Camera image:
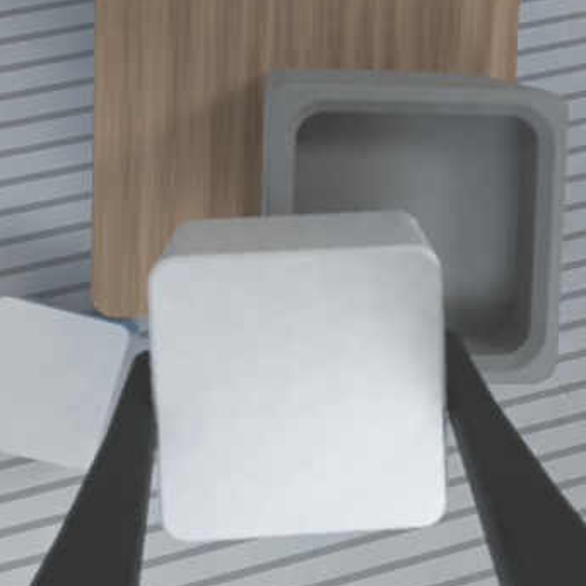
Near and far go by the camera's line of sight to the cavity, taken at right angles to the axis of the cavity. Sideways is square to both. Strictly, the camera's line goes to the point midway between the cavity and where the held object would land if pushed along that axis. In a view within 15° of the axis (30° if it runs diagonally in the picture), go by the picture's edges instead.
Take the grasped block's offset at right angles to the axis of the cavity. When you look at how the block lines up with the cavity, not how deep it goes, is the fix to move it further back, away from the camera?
No
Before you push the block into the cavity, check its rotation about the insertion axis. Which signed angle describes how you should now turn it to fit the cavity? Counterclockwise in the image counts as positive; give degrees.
-3.9°
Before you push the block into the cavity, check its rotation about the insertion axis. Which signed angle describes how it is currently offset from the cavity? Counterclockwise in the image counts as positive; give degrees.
+3.9°
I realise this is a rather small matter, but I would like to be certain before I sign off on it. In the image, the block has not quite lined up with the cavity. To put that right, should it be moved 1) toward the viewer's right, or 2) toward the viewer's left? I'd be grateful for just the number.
1
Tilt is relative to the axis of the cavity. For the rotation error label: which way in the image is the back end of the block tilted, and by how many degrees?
Left, 2.8°
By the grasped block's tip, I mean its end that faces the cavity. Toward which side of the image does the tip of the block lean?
Right
